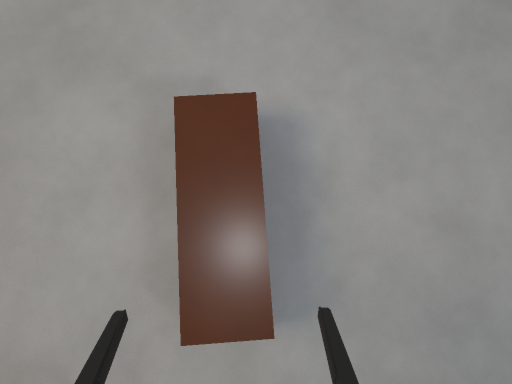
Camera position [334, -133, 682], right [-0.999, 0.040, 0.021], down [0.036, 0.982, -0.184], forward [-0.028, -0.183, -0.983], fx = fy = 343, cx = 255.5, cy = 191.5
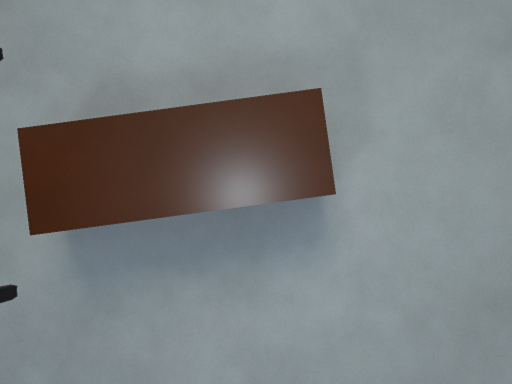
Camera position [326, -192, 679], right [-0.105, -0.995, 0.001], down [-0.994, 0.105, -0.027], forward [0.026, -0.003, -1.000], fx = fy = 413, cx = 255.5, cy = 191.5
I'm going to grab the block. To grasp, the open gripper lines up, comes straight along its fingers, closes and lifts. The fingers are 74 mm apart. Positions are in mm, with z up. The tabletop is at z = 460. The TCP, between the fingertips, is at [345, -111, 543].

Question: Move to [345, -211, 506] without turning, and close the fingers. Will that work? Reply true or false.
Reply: false

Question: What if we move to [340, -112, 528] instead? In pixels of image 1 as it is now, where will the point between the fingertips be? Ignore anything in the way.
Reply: [237, 305]

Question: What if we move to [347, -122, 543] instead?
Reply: [218, 285]
